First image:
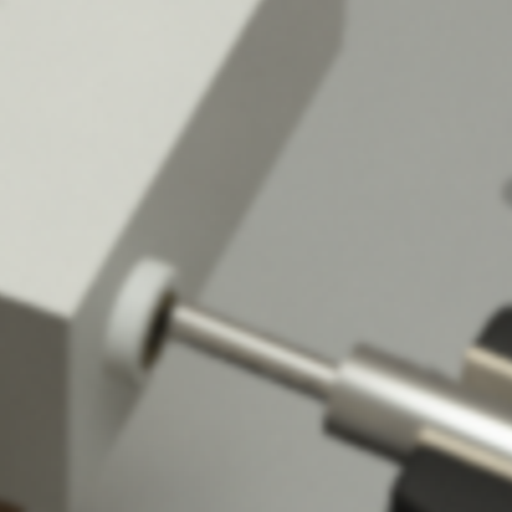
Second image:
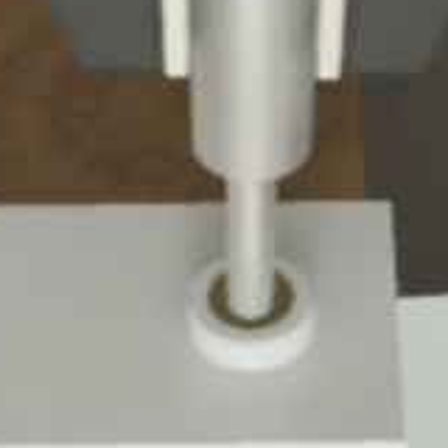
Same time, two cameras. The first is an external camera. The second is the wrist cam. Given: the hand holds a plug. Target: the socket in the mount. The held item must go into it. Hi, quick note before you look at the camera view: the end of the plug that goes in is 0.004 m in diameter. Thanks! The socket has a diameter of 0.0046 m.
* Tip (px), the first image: (171, 317)
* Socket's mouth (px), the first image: (158, 329)
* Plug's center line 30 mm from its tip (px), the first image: (458, 436)
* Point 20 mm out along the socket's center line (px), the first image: (351, 396)
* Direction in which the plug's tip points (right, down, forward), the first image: [-0.90, -0.39, 0.19]
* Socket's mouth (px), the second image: (250, 296)
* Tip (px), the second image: (250, 306)
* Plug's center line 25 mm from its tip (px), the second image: (252, 66)
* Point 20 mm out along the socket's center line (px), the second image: (243, 121)
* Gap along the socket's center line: 1 mm
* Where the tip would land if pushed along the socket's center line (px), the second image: (250, 316)
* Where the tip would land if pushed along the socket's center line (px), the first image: (158, 312)

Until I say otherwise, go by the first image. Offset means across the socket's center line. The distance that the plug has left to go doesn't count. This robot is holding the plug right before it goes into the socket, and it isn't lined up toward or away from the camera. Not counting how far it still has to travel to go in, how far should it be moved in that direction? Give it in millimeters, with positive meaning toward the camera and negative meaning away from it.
-2 mm

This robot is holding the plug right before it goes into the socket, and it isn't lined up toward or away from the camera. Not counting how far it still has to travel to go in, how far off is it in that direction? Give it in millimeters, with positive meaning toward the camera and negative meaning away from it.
+2 mm

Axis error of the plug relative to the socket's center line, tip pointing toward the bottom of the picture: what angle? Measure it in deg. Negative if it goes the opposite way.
-3

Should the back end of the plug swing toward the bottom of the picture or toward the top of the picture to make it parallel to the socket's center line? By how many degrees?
Up, 3°

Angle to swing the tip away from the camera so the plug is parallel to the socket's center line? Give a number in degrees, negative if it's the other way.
1

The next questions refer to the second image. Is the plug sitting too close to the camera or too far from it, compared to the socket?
Too close

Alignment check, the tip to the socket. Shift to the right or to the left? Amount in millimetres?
0 mm
